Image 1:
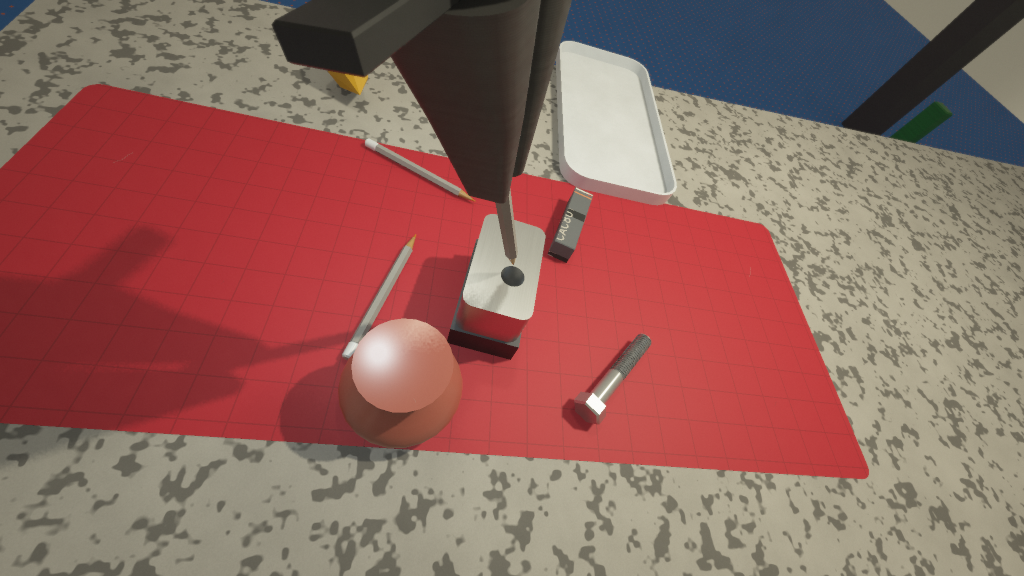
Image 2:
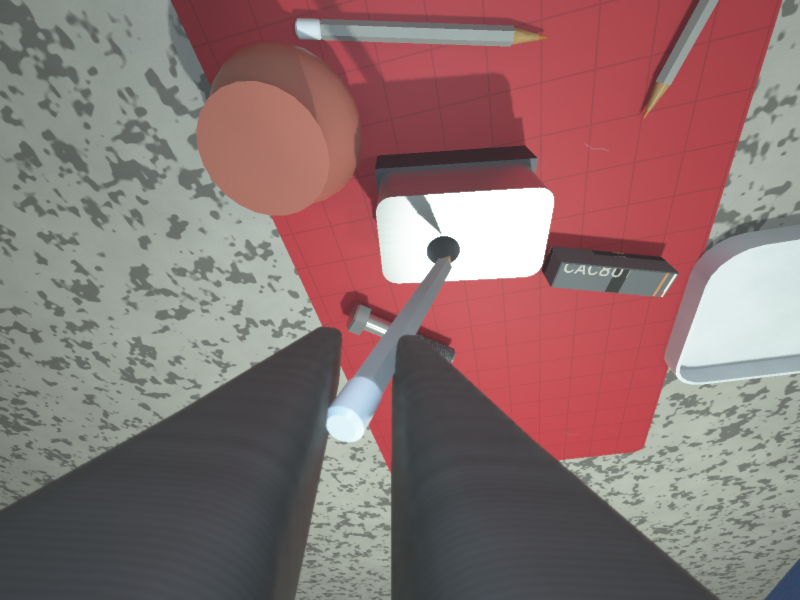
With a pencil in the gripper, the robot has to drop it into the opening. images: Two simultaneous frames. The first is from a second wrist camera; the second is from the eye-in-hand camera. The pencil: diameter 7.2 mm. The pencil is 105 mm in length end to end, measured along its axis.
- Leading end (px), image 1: [513, 264]
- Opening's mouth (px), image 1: [512, 276]
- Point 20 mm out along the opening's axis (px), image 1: [521, 257]
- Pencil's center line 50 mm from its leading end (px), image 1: [506, 222]
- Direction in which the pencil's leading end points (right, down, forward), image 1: [0.06, 0.33, 0.94]
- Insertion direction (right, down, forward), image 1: [-0.25, 0.51, 0.82]
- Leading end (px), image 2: [449, 256]
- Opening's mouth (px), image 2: [443, 250]
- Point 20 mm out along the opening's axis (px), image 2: [447, 276]
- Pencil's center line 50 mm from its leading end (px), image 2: [421, 301]
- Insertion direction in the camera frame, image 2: [0.01, -0.60, 0.80]
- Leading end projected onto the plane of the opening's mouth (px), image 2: [447, 246]
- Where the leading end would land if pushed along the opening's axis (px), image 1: [509, 272]
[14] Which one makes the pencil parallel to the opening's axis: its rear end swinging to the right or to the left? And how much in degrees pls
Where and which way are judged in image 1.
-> Right, 12°
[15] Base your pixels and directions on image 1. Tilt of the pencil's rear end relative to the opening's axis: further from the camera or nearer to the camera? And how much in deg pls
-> Nearer, 18°
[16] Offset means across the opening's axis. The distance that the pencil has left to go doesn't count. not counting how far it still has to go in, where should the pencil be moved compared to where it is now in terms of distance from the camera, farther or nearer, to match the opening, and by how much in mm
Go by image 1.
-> nearer, 1.4 mm
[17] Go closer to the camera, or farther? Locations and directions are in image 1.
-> Closer.
